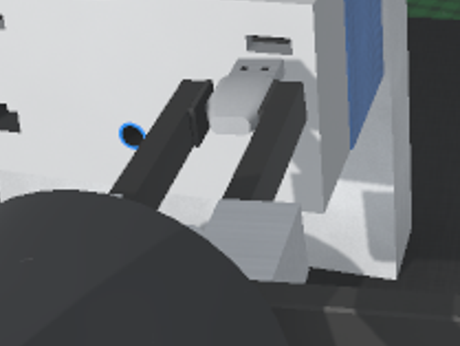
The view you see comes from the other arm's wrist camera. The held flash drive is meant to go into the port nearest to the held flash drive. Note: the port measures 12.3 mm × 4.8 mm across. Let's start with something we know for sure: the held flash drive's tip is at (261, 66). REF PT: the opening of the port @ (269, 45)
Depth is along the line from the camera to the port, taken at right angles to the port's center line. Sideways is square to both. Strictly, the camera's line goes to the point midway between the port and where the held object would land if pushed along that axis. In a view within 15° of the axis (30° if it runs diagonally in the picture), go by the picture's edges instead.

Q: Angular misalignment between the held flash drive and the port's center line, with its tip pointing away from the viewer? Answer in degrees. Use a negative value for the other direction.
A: 2

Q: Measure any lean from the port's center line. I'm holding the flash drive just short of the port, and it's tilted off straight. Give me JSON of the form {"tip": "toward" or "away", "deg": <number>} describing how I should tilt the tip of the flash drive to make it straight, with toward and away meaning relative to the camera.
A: {"tip": "toward", "deg": 2}

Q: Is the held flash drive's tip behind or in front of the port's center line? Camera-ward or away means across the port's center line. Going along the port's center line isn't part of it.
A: Behind

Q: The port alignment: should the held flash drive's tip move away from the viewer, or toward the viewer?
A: Toward

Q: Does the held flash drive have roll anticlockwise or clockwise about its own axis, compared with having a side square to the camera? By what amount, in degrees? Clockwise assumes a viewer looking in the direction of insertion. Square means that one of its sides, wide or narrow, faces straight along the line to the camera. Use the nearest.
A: 32° anticlockwise

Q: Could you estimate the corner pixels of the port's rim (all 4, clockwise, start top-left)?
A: (245, 34), (291, 38), (292, 55), (246, 51)

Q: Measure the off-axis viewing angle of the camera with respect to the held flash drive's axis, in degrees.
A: 31

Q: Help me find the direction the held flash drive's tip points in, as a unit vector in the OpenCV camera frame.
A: [0.28, -0.32, 0.91]

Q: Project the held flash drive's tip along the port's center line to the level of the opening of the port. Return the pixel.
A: (269, 53)
